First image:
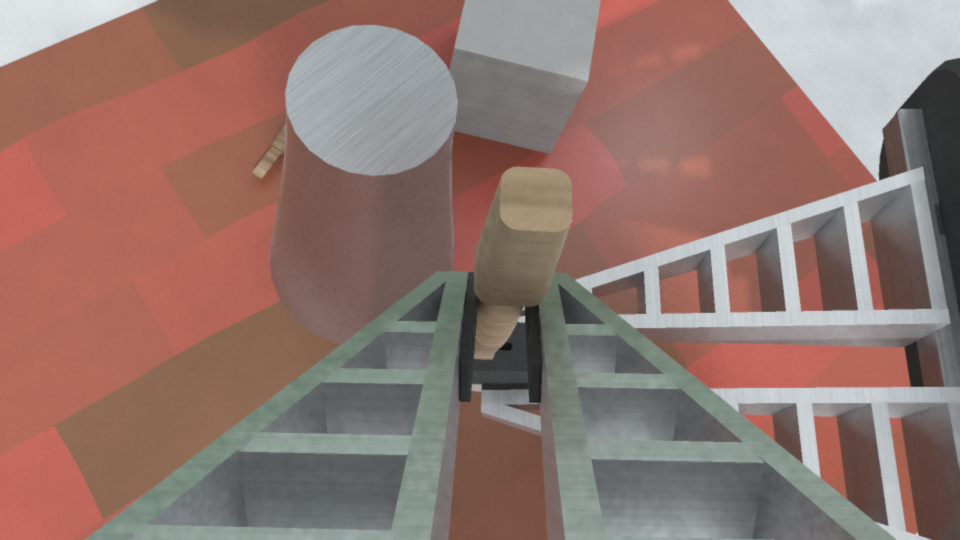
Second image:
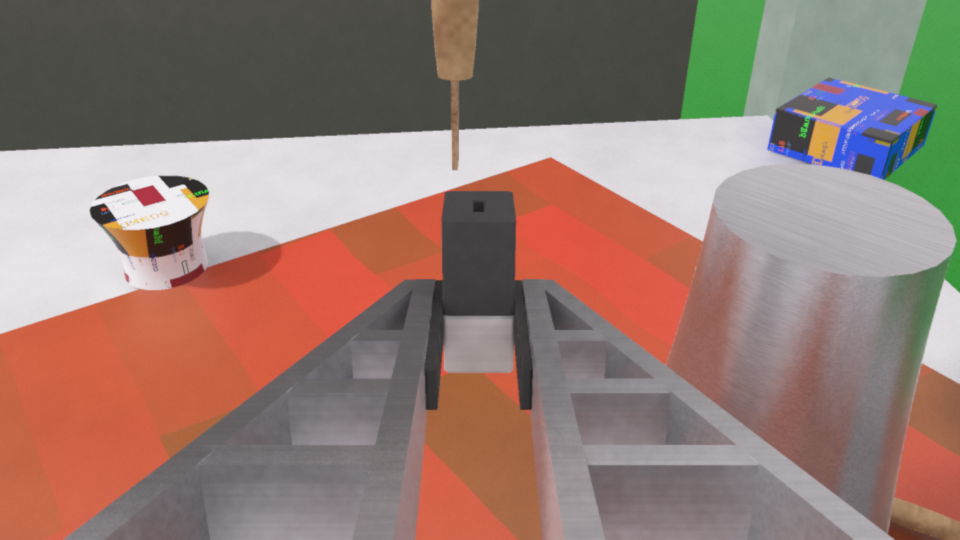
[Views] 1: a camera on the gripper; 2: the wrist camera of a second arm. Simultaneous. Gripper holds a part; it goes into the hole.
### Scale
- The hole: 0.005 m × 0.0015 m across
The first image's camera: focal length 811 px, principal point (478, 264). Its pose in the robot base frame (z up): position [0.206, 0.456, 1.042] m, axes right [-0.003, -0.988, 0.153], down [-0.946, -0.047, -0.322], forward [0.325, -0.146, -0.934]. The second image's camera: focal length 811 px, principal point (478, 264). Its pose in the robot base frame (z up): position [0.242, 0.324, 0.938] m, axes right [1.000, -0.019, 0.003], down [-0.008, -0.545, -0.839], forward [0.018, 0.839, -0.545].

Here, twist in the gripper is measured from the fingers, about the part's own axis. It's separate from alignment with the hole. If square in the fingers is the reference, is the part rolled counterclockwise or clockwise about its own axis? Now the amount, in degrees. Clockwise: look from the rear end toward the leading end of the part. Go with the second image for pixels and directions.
0°

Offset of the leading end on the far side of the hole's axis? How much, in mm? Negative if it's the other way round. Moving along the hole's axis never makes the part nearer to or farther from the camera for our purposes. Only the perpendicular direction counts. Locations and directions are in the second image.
3.6

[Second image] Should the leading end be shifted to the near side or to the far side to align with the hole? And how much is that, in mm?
near side, 3.6 mm

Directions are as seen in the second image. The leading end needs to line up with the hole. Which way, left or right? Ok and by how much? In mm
right, 3.4 mm

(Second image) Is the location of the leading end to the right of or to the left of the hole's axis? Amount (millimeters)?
left, 3.4 mm

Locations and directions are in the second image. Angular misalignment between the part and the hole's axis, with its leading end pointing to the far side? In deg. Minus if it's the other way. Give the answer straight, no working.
6
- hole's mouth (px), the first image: (499, 346)
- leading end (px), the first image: (481, 357)
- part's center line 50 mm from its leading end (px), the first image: (509, 276)
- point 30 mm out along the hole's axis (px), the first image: (499, 305)
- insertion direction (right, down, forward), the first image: [0.02, 0.32, 0.95]
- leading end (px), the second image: (455, 165)
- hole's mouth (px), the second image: (478, 205)
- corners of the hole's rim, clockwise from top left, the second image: (473, 200), (483, 200), (484, 211), (473, 211)
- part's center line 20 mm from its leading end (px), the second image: (455, 25)
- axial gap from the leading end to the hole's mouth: 5.0 mm
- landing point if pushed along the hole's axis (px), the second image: (455, 198)
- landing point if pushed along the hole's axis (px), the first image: (482, 362)
